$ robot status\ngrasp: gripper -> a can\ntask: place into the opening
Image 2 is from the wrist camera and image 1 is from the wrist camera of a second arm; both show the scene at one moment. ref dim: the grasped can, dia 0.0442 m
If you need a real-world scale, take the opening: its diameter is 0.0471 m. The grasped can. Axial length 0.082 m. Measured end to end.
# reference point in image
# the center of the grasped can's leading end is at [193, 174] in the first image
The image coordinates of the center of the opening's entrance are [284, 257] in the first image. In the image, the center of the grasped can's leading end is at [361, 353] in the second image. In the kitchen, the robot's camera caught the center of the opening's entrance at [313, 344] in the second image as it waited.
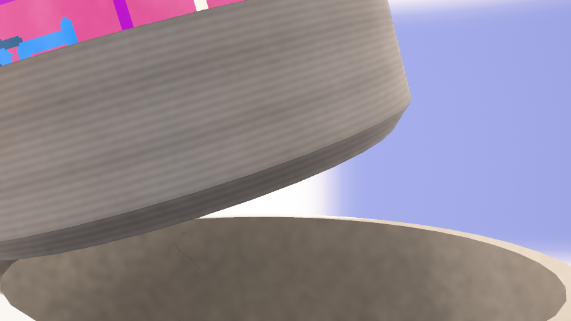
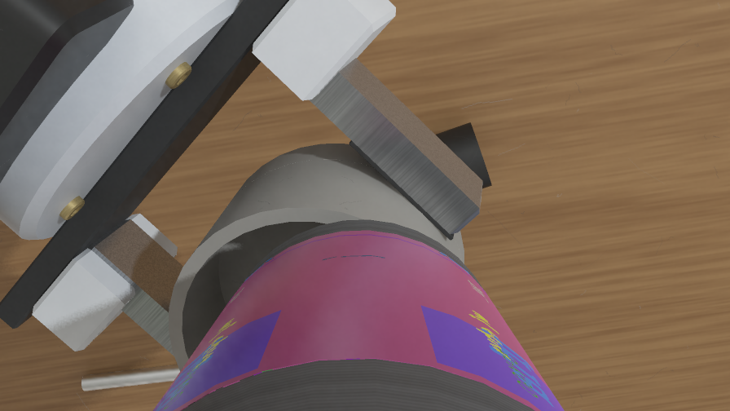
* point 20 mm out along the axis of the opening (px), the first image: [288, 38]
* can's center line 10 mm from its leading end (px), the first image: [162, 76]
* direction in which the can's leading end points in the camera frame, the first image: [0.27, 0.95, 0.16]
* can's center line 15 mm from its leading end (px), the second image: [360, 388]
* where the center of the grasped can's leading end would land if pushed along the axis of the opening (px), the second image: [366, 329]
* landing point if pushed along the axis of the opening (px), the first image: [192, 246]
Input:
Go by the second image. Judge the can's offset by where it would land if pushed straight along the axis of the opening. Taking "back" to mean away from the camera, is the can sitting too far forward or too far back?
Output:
too far forward
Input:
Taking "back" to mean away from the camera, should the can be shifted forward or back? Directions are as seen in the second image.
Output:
back
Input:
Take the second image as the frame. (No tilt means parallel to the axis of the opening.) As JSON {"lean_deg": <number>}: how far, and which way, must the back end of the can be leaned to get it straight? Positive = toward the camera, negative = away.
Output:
{"lean_deg": -17}
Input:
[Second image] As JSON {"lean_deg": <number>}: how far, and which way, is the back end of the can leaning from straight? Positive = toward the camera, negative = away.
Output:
{"lean_deg": 17}
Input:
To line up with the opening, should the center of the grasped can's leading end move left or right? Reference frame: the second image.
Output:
left
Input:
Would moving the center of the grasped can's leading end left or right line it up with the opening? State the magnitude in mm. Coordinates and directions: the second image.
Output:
left, 8 mm
